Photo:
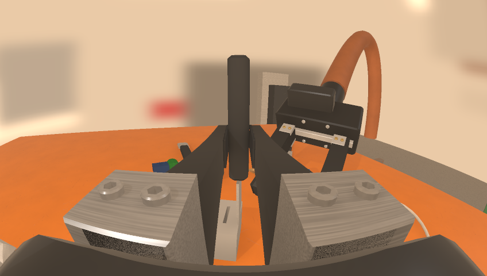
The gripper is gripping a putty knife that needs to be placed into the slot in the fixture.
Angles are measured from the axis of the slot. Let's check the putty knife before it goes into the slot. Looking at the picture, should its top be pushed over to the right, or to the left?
Right
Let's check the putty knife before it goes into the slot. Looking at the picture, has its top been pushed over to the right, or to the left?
Left
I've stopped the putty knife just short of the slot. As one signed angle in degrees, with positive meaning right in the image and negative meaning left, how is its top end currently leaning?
-2°
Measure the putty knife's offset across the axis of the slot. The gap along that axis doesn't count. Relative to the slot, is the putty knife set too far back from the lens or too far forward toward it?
Too far forward toward the lens, 11.0 mm.
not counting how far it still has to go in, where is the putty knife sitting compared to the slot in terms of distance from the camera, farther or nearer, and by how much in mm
nearer, 11.0 mm
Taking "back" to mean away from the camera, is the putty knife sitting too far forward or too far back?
too far forward
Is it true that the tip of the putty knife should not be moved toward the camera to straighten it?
No
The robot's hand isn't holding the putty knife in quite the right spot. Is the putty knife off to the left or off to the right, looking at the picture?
It's off to the right.
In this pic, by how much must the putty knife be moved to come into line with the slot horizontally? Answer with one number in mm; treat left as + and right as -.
+10.2 mm
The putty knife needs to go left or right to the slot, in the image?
Left
